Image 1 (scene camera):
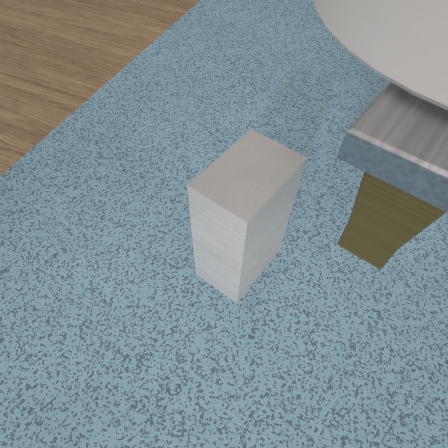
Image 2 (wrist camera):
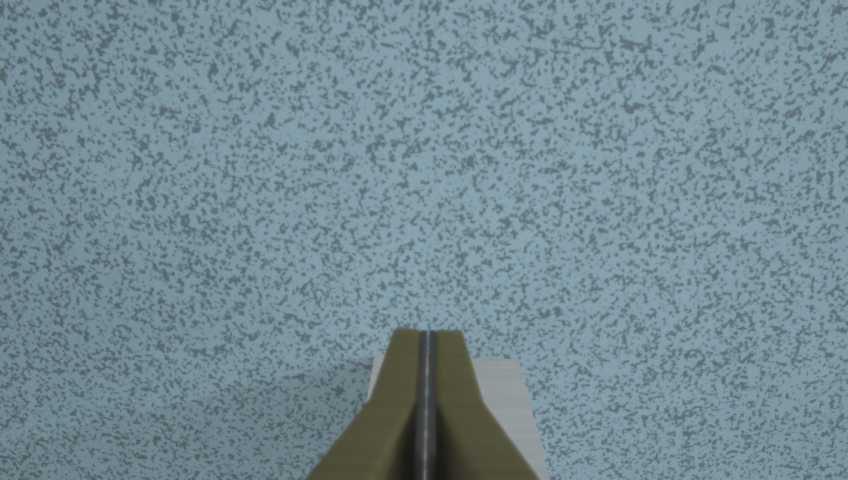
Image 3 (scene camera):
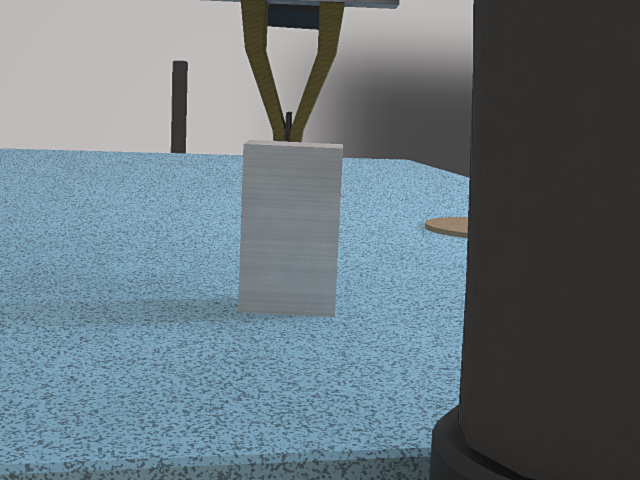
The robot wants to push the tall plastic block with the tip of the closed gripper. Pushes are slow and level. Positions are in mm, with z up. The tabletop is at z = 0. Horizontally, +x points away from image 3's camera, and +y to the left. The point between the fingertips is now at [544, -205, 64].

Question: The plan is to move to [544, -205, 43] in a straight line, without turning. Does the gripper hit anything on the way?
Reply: No.
